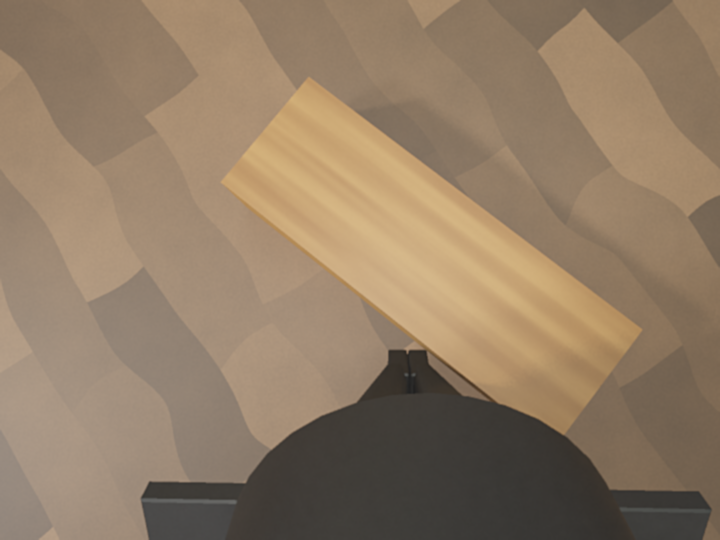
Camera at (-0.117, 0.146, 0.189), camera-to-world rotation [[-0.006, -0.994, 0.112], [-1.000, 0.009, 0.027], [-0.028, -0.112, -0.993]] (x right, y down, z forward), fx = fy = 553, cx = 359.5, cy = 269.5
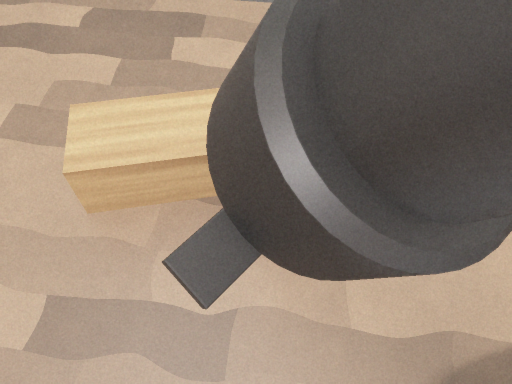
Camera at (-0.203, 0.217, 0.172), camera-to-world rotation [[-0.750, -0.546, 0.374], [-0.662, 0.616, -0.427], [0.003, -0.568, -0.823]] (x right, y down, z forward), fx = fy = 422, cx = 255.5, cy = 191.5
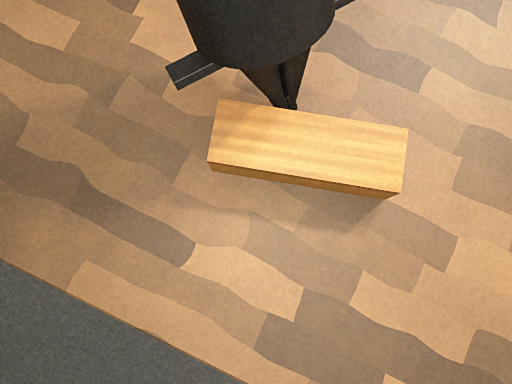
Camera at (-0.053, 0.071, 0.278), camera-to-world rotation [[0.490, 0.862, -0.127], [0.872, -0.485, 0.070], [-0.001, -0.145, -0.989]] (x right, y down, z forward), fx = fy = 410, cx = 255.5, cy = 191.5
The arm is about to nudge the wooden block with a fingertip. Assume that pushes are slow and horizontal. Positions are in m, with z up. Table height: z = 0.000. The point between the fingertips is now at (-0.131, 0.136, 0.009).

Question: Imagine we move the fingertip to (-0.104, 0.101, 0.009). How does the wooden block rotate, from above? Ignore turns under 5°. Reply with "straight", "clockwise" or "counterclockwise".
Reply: counterclockwise
